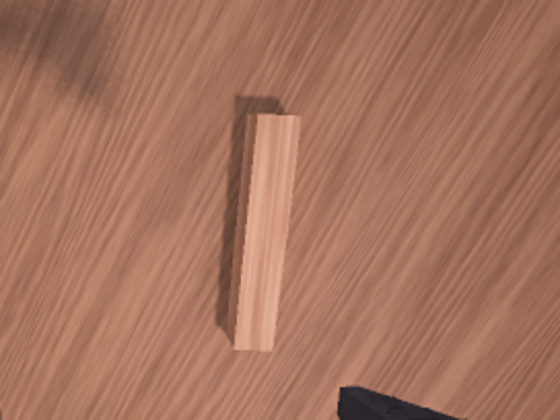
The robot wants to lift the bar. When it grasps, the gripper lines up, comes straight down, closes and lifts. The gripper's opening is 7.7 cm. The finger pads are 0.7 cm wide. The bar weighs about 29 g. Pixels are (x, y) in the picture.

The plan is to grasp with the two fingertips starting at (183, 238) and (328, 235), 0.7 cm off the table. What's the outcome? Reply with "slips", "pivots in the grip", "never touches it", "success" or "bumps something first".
success
